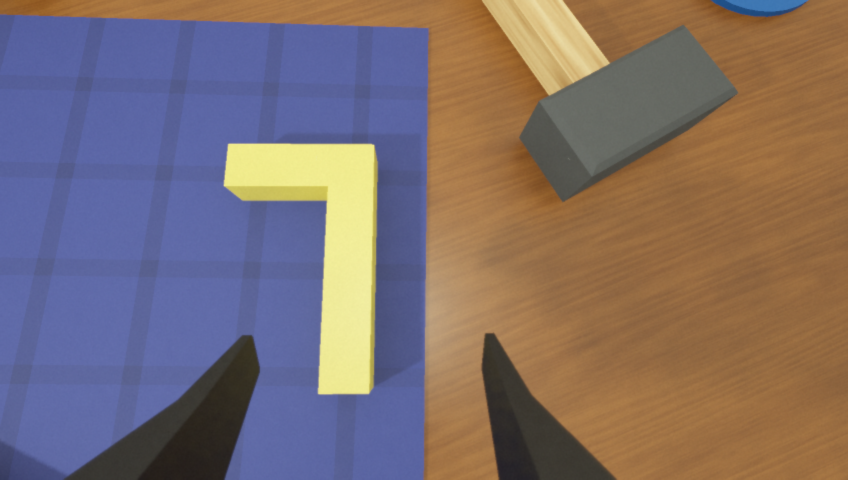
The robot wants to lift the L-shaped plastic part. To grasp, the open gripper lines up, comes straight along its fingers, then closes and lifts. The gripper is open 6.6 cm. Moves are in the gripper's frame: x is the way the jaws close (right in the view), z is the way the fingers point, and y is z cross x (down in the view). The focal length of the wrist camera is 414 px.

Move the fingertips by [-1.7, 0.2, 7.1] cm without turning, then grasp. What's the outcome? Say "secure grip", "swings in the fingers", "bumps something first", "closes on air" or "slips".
secure grip

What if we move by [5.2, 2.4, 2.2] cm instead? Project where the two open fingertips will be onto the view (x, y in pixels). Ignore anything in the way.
[429, 358] and [606, 356]

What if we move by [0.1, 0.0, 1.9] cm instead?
[279, 312] and [478, 311]
